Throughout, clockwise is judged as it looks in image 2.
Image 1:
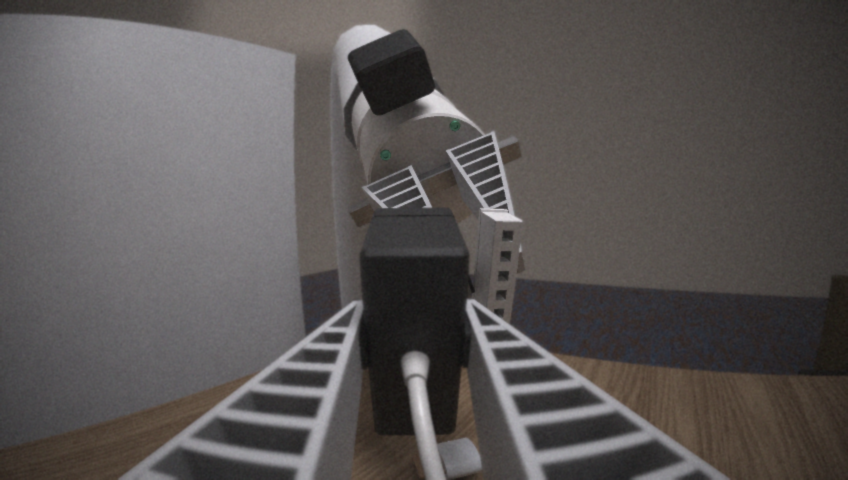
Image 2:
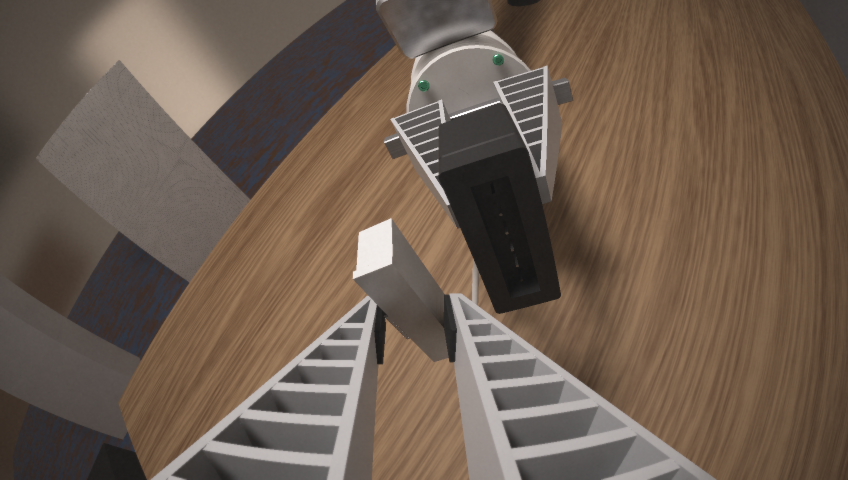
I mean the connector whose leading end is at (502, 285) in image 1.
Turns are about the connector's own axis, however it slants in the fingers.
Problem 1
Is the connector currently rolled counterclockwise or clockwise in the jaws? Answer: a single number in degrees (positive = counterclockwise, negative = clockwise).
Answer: +25
